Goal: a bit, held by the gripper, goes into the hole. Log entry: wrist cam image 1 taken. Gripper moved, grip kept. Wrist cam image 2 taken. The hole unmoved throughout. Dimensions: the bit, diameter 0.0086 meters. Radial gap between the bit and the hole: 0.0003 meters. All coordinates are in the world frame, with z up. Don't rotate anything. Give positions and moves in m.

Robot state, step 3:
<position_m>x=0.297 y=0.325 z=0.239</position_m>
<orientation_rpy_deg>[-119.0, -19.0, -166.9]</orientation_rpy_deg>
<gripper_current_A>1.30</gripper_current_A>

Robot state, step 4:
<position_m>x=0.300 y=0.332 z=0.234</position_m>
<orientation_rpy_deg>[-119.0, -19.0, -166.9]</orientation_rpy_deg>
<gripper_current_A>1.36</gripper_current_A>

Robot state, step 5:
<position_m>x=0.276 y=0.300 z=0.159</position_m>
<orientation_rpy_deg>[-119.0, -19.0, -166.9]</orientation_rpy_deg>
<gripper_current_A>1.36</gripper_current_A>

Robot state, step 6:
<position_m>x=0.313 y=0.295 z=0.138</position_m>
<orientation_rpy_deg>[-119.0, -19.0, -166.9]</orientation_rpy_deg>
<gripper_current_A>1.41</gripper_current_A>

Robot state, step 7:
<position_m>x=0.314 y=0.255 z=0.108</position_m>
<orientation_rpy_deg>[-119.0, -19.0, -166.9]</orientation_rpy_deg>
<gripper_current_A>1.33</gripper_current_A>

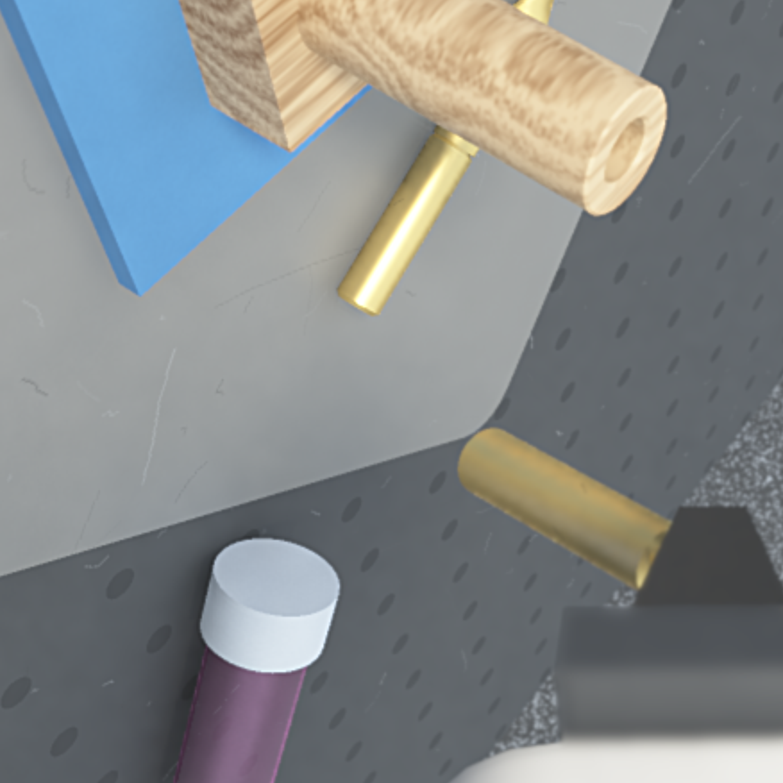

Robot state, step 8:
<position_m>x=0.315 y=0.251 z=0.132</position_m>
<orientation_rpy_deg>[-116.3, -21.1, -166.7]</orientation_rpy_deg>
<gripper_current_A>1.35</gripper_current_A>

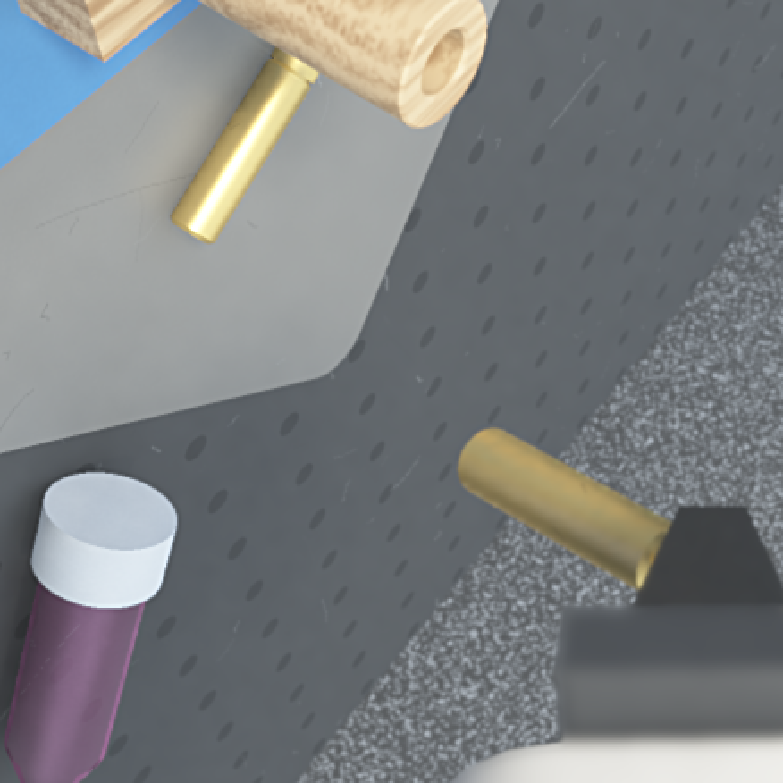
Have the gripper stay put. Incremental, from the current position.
x=0.000 y=0.000 z=0.000
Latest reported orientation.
[-116.3, -21.1, -166.7]
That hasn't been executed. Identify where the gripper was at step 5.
x=0.276 y=0.300 z=0.159
